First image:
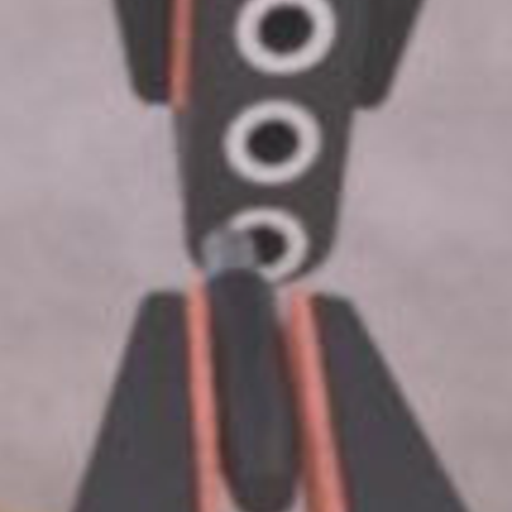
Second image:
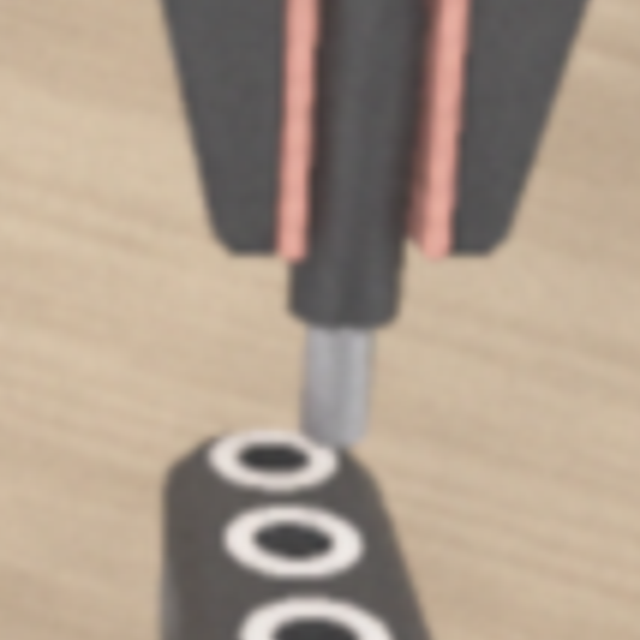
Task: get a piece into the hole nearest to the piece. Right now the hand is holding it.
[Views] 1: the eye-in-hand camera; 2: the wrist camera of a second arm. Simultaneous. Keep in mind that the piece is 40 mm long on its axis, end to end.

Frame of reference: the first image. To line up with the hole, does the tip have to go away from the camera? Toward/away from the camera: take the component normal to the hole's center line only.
yes

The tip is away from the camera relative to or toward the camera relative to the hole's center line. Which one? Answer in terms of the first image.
toward

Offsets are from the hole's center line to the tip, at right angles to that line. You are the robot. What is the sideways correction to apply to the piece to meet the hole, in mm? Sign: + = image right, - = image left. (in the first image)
+4 mm

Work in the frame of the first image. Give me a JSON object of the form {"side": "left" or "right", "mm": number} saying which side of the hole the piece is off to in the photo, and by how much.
{"side": "left", "mm": 4}

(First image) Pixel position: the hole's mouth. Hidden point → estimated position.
(261, 246)

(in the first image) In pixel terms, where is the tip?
(227, 243)

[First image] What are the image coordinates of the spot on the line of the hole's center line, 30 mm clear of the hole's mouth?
(293, 420)

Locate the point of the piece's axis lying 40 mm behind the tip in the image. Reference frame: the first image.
(264, 497)

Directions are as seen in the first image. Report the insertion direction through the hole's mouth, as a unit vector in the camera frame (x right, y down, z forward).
[0.02, -0.52, 0.85]

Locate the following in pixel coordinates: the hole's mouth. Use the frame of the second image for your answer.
(273, 458)

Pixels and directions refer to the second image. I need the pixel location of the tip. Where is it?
(332, 439)

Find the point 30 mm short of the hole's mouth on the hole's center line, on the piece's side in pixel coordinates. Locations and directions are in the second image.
(297, 90)

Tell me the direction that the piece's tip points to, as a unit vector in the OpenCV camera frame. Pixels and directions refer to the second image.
[0.00, 0.88, 0.48]

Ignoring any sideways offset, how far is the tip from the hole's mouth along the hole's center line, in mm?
3 mm

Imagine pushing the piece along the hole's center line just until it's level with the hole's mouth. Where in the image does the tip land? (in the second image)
(329, 470)

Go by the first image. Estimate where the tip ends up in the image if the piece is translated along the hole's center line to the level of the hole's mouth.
(225, 230)

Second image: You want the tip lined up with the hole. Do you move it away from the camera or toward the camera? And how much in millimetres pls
away, 1 mm
